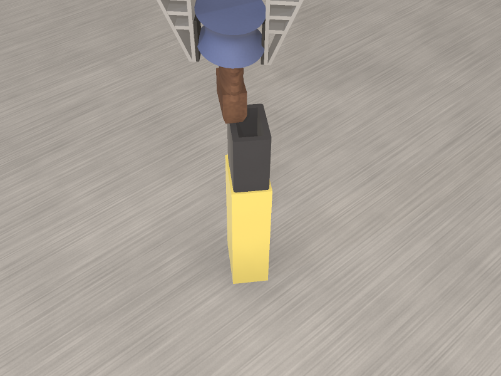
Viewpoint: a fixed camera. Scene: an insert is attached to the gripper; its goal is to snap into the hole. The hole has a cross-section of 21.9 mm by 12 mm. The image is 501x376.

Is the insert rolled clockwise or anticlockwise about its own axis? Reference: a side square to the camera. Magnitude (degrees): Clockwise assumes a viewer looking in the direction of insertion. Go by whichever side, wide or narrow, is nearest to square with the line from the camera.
Anticlockwise, 8.6°
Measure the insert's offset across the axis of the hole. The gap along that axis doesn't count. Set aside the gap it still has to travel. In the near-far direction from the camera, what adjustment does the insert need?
Move it nearer the camera.
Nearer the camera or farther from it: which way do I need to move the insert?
Nearer the camera.
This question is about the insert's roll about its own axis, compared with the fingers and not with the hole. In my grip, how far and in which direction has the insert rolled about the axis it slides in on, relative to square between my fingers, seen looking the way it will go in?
13.9° counterclockwise
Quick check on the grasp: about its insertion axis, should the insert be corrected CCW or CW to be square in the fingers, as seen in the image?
CW
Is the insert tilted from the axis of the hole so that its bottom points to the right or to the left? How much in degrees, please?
Left, 0.1°
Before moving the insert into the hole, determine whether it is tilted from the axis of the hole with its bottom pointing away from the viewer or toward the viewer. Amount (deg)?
Away, 2.8°
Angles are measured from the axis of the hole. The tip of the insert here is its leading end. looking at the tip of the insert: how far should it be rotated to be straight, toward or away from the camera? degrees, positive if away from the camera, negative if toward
-2.8°
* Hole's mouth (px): (248, 122)
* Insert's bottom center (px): (231, 112)
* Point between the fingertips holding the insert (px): (230, 56)
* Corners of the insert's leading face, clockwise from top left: (220, 103), (237, 101), (242, 121), (225, 123)
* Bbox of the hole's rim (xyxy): [233, 107, 264, 137]
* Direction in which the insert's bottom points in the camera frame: [-0.01, 0.68, 0.73]
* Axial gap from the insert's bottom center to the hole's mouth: 0.5 mm
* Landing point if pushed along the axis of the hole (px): (231, 113)
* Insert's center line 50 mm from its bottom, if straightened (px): (230, 16)
